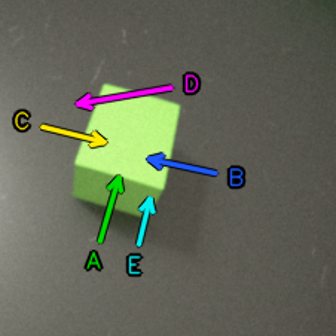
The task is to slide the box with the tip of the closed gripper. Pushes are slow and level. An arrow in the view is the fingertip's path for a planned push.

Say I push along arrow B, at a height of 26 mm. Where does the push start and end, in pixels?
From (215, 173) to (149, 159)

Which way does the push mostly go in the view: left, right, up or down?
left

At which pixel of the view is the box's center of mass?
(126, 149)

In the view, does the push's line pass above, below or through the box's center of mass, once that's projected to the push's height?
Below it

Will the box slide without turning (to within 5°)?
No.
